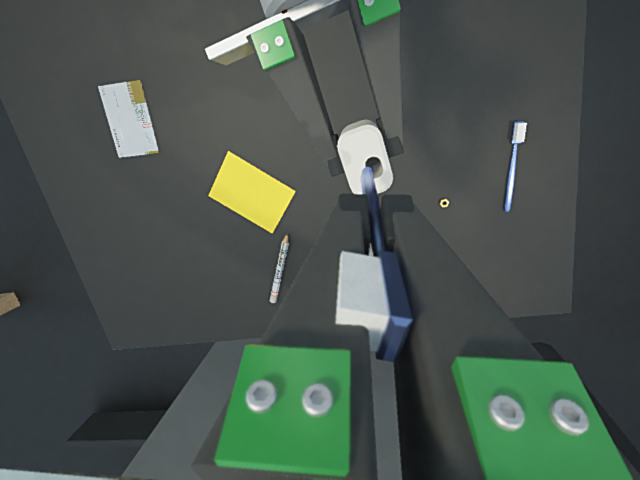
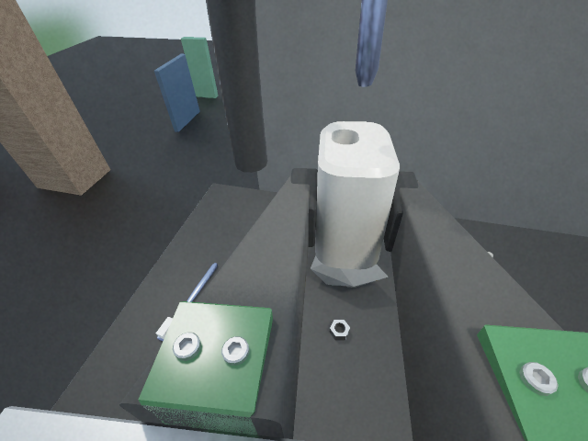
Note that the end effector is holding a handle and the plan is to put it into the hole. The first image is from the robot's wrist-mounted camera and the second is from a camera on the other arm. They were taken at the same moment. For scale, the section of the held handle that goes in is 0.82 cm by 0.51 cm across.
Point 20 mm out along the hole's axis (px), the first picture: (376, 176)
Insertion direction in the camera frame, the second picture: [0.02, 0.77, 0.64]
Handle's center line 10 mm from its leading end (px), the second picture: (369, 44)
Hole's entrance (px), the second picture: (345, 136)
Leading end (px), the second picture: (365, 84)
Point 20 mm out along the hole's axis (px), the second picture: (351, 70)
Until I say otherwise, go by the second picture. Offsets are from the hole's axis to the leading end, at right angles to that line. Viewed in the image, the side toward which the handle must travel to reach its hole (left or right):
Left
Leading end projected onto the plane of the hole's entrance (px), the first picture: (365, 166)
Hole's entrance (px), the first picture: (374, 167)
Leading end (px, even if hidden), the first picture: (366, 173)
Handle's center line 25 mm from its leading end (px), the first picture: (368, 189)
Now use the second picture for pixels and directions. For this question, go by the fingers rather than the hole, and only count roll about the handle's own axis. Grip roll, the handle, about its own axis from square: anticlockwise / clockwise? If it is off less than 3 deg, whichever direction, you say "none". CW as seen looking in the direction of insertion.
Clockwise
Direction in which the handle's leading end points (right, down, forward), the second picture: [0.02, 0.81, 0.59]
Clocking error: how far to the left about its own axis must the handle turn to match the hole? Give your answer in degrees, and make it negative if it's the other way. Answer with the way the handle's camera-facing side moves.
-29
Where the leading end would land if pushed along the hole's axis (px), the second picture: (358, 139)
